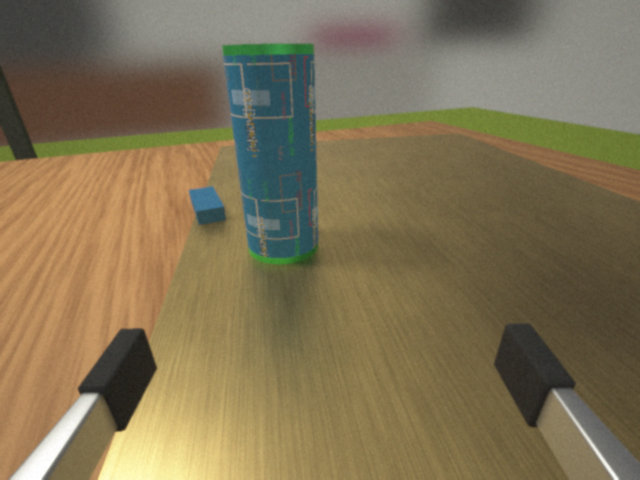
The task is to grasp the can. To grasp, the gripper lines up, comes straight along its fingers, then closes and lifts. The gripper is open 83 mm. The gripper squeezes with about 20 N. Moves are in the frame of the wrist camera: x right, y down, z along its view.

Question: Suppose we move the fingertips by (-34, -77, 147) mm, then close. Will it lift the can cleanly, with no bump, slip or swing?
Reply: Yes

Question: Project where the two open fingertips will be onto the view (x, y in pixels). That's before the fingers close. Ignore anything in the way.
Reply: (208, 163) and (333, 161)
